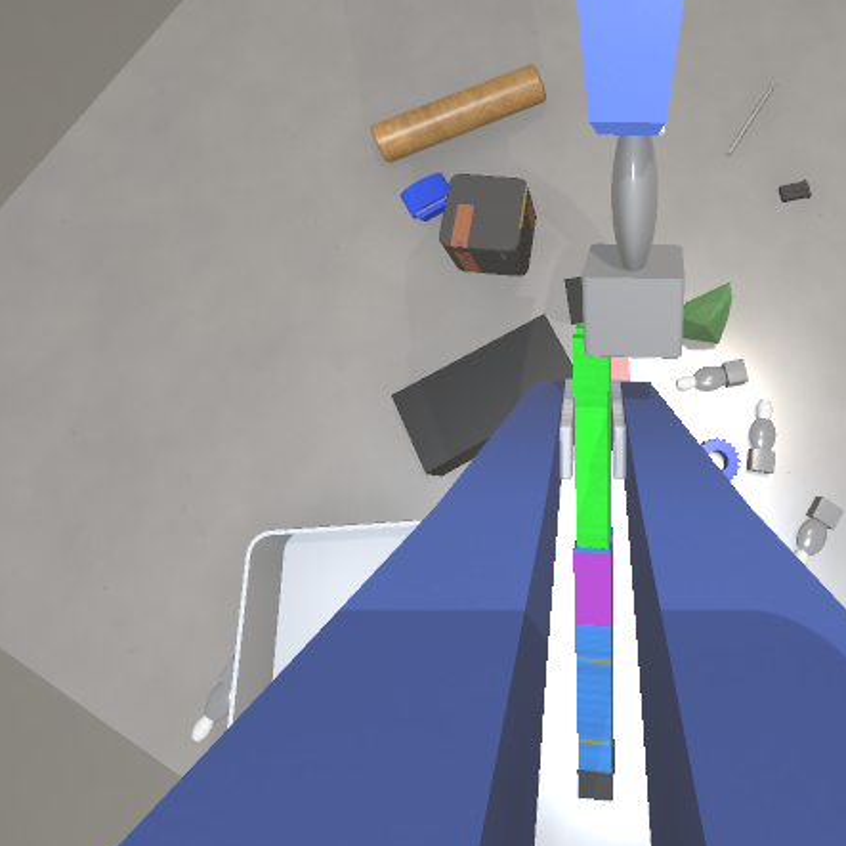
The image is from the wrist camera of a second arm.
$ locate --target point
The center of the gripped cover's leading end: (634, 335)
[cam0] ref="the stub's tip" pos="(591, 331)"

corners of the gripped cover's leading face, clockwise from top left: (593, 315), (679, 317), (682, 360), (583, 357)
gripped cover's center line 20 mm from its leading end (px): (634, 219)
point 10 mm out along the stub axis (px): (591, 280)
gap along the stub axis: 0.0036 m
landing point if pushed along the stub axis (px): (634, 355)
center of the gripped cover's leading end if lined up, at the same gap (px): (591, 313)
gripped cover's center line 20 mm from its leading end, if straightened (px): (635, 217)
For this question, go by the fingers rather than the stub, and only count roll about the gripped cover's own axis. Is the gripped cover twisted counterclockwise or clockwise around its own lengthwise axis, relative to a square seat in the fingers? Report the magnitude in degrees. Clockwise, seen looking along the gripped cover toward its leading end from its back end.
0°
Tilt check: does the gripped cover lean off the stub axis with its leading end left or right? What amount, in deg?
1° right
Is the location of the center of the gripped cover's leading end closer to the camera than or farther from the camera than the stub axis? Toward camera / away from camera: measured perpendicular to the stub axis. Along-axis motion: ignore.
closer
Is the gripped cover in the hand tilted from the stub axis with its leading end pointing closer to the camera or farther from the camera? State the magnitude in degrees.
5° farther
